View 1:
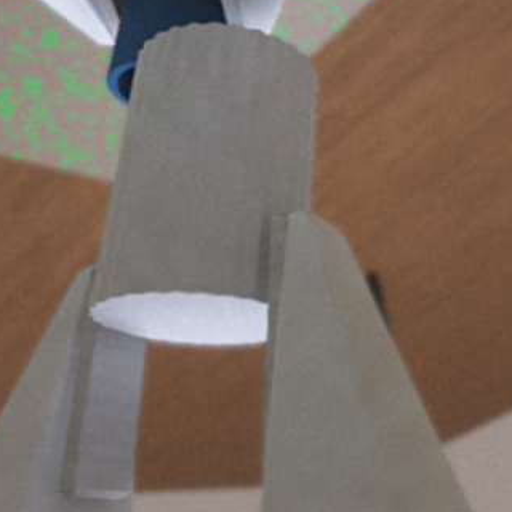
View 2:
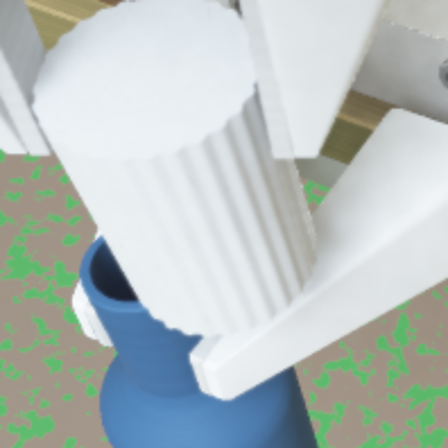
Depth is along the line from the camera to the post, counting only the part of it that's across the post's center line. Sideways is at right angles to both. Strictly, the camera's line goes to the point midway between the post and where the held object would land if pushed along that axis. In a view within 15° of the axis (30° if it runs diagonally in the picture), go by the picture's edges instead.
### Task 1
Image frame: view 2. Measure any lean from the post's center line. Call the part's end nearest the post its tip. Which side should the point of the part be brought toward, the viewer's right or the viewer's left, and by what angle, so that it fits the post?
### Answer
The viewer's left, 2°

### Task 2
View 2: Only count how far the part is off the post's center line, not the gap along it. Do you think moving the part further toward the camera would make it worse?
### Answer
Yes

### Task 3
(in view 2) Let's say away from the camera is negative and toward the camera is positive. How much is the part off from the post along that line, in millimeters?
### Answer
+4.4 mm

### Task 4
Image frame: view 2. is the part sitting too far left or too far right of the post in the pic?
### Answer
too far right

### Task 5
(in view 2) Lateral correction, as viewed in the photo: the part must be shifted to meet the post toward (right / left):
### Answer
Left

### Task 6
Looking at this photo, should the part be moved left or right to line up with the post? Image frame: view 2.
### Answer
It should be moved left.
